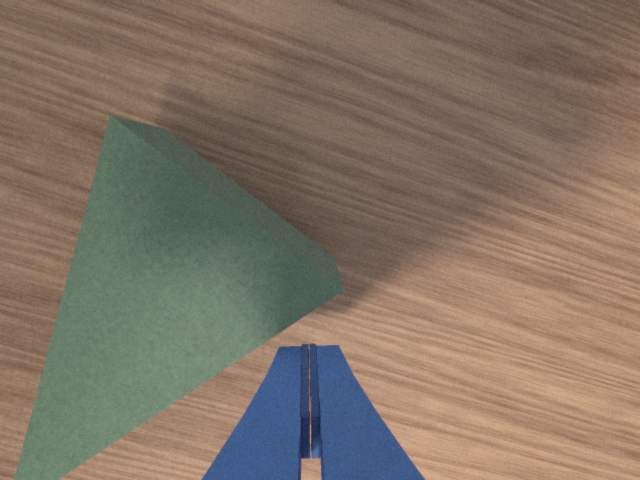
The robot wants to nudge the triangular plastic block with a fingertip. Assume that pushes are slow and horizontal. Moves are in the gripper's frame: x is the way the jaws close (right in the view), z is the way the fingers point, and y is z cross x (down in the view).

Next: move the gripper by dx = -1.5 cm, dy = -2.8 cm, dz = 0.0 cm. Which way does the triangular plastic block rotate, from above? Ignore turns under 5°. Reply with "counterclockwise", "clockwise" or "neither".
counterclockwise

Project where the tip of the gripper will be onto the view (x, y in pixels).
[253, 274]

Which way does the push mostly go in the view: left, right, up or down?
up

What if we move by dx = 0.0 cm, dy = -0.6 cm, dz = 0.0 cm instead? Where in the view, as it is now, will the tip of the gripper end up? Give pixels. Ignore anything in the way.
[308, 341]

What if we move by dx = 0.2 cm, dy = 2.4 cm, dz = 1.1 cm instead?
[315, 406]
